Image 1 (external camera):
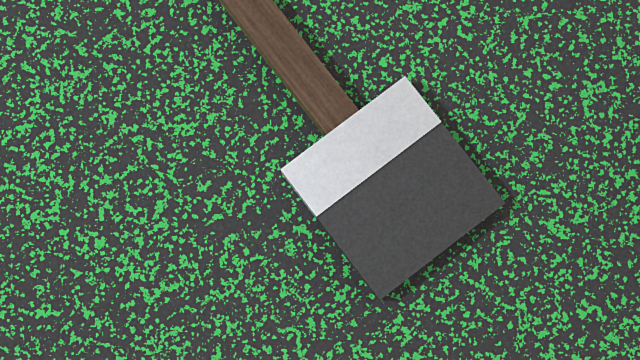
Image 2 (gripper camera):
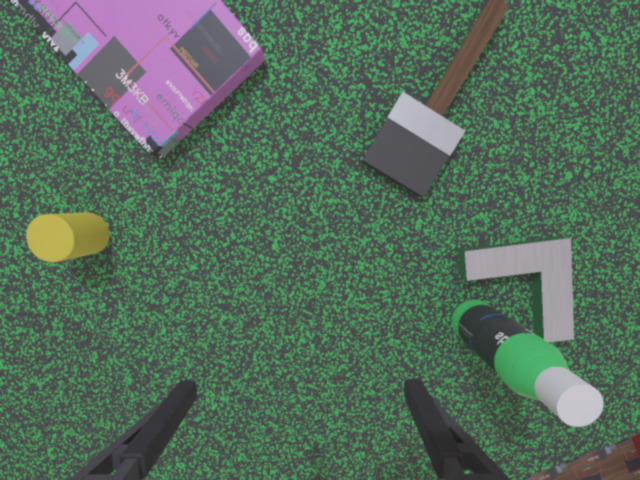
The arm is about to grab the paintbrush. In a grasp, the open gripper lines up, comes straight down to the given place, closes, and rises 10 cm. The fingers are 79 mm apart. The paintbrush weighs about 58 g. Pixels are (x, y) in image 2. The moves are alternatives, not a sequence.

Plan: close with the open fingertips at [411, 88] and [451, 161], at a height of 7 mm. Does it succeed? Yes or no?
Yes

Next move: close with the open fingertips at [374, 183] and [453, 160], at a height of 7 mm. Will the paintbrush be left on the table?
Yes.

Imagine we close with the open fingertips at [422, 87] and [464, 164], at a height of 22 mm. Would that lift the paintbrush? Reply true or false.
false

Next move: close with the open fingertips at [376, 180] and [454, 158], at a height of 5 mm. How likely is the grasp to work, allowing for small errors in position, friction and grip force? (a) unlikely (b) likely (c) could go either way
a

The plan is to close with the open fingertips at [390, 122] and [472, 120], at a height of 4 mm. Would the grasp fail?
Yes.

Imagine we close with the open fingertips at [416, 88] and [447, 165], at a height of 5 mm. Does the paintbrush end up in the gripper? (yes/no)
yes

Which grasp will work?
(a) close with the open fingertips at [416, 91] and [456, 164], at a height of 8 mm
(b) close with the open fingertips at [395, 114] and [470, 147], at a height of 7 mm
(a)
